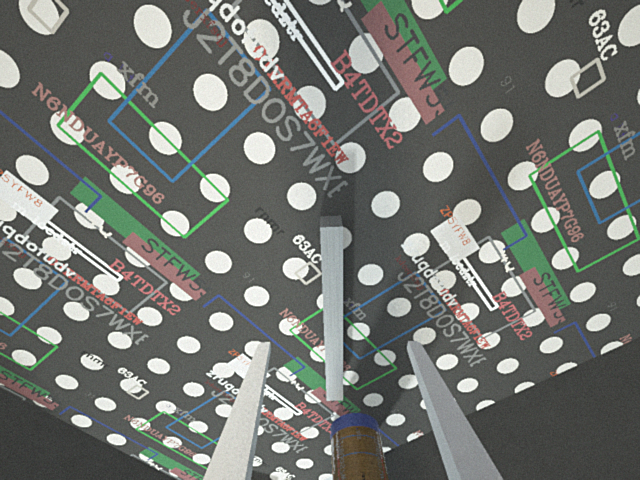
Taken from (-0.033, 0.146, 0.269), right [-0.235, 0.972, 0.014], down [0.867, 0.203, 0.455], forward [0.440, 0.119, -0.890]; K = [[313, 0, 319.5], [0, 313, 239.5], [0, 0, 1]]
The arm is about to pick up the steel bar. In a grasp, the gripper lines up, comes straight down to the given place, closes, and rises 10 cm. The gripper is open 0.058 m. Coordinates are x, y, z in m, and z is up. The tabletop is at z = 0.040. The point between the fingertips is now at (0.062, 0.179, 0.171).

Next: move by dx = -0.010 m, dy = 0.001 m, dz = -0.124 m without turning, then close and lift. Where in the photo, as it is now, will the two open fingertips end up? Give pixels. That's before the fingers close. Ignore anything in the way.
(293, 213) and (370, 213)

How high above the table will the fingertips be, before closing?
0.007 m

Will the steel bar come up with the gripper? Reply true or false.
false
